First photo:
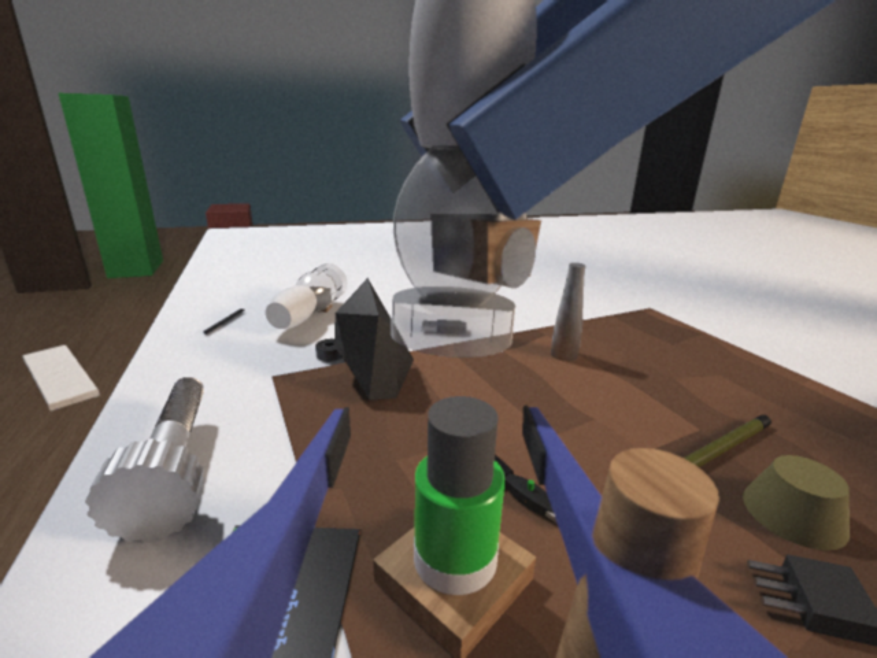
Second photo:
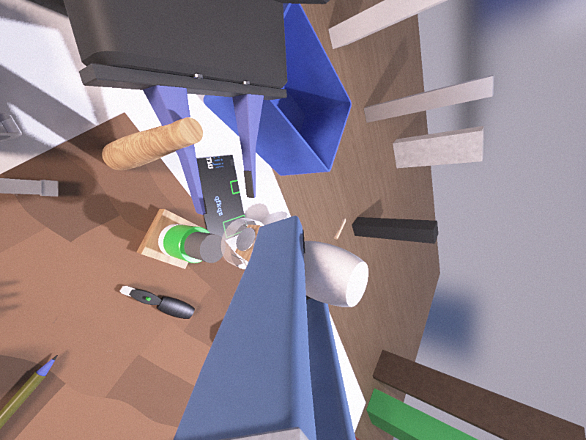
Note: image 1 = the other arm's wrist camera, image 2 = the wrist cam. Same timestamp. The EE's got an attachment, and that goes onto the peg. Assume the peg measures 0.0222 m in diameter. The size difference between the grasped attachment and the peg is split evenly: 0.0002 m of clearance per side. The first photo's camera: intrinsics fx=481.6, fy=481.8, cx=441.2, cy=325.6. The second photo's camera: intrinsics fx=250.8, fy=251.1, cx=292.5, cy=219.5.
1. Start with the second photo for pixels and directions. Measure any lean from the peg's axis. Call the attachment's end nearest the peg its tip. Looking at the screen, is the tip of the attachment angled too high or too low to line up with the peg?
Too high
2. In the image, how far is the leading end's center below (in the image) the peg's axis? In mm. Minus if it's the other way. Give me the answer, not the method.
-8.9
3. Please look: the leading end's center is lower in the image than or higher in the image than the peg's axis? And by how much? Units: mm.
8.9 mm higher
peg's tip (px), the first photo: x=463, y=415
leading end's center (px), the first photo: x=451, y=336
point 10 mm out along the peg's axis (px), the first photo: x=464, y=387
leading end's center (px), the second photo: x=241, y=241
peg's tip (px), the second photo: x=213, y=248
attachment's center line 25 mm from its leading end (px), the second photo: x=266, y=250
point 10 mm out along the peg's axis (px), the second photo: x=220, y=250
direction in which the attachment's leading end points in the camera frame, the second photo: [-0.75, -0.17, 0.64]
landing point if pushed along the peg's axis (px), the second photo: x=216, y=237
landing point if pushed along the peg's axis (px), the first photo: x=447, y=428
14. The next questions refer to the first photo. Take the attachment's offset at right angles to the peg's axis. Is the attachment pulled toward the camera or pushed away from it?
pulled
